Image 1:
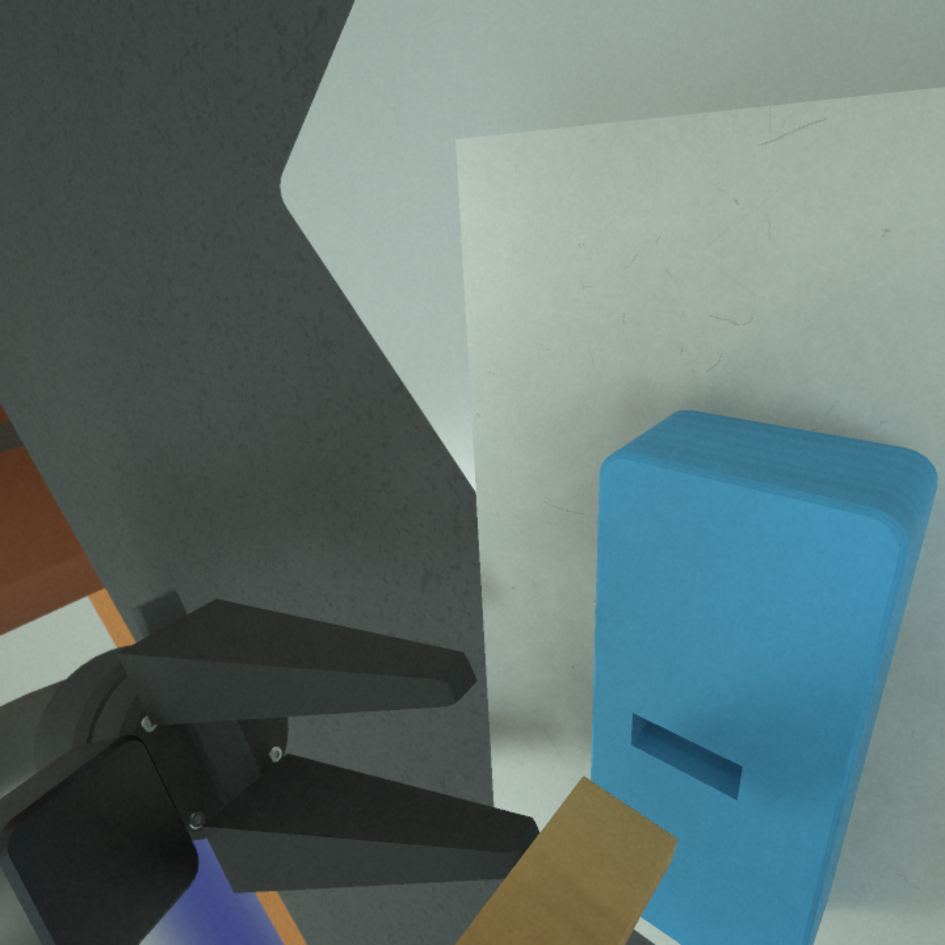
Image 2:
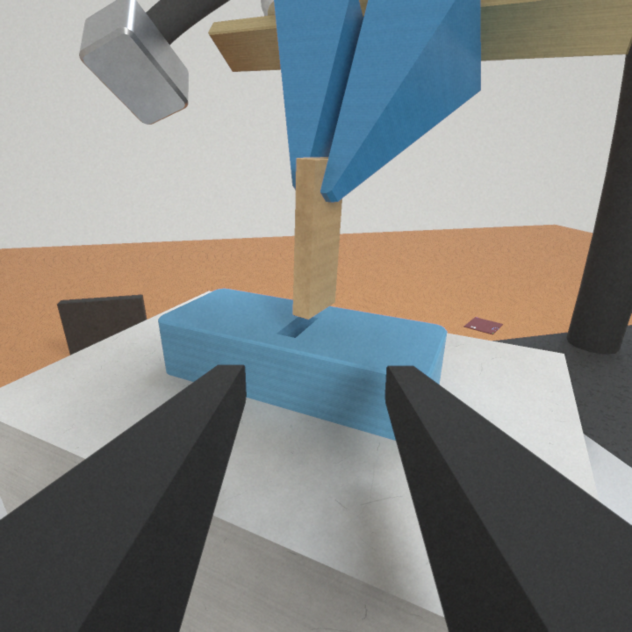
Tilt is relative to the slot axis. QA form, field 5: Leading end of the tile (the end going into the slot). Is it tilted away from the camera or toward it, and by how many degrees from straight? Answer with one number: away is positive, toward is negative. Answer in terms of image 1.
-2°
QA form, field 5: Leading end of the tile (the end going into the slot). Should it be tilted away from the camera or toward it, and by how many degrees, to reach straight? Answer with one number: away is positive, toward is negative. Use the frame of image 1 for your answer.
2°
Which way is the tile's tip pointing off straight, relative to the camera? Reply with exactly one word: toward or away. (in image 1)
toward
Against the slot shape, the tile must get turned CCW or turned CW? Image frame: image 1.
CCW
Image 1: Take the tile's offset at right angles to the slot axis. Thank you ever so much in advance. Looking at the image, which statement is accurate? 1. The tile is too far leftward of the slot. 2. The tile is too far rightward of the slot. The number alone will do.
1
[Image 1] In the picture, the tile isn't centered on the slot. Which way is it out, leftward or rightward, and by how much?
Leftward, 1.9 mm
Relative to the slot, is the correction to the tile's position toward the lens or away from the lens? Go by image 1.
Toward the lens
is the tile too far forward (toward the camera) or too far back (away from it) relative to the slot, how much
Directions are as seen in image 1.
too far back, 9.6 mm
